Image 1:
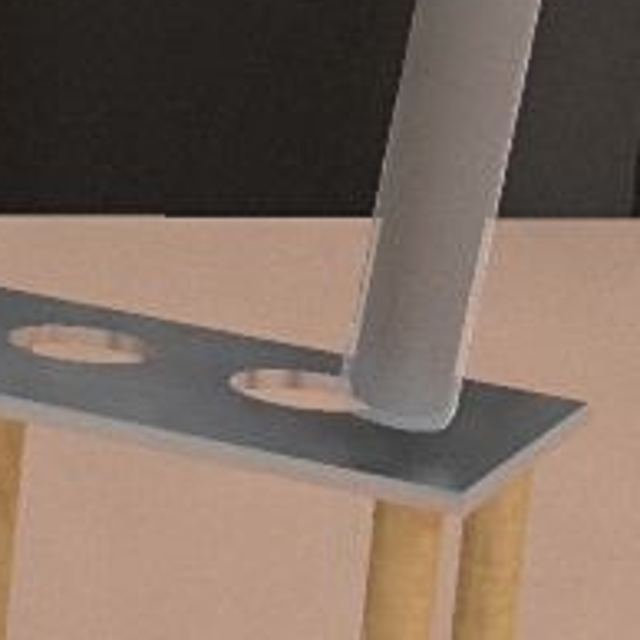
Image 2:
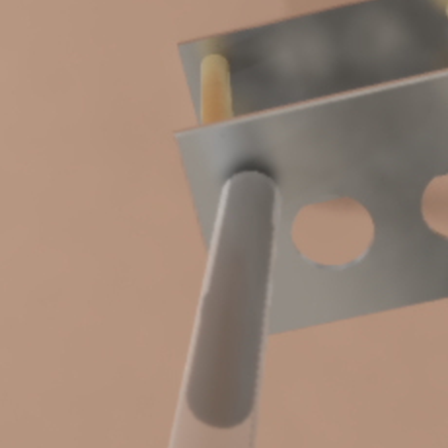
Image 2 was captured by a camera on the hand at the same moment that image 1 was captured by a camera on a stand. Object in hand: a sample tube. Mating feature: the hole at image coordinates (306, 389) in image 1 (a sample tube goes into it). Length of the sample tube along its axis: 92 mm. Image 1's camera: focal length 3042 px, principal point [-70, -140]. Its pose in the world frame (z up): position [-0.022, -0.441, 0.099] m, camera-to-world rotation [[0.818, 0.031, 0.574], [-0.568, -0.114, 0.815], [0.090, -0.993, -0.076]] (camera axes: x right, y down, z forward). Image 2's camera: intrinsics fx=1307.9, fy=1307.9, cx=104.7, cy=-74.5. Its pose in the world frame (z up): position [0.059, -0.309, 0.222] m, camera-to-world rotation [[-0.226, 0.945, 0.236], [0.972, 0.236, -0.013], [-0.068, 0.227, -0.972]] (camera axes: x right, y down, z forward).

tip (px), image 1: [394, 412]
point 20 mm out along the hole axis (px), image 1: [332, 136]
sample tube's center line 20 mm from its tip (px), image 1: [447, 150]
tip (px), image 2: [251, 195]
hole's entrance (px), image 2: [332, 232]
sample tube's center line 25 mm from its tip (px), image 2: [238, 280]
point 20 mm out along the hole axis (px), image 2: [348, 301]
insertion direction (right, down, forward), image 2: [0.07, -0.23, 0.97]
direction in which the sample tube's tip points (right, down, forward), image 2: [0.17, -0.23, 0.96]
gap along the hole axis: 2.0 mm
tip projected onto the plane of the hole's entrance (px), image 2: [251, 189]
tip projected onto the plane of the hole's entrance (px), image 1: [391, 438]
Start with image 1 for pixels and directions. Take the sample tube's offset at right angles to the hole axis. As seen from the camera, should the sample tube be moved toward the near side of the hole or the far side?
far
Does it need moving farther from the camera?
Yes.
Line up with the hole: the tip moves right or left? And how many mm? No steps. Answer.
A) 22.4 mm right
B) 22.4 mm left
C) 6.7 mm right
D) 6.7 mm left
D
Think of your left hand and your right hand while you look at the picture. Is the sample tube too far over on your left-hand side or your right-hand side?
It's too far over on the right-hand side.
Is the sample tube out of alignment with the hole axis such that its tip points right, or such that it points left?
left
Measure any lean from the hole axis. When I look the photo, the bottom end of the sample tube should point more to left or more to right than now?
right
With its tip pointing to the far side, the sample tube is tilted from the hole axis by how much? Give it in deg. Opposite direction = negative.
3
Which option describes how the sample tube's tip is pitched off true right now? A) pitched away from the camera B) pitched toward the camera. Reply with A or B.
A
